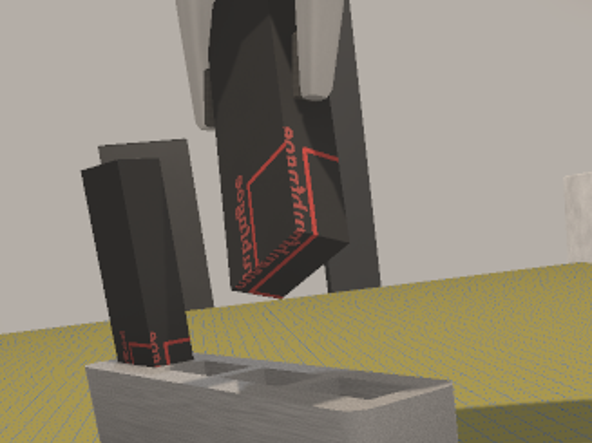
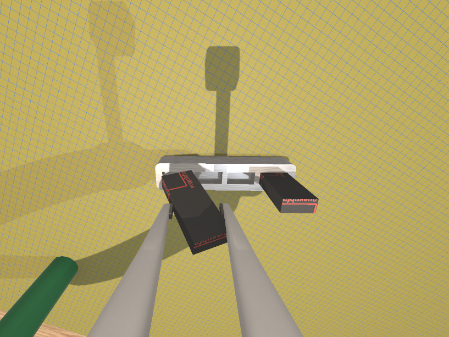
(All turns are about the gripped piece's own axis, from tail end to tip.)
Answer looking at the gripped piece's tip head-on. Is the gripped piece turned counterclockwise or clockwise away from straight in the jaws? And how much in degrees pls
3.9° counterclockwise
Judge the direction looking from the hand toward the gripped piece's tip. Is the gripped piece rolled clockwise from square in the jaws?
yes
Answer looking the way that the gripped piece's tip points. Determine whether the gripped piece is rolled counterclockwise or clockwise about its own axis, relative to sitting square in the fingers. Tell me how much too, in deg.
3.9° clockwise
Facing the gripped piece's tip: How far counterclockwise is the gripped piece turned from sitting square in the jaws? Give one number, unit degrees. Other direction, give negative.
3.9
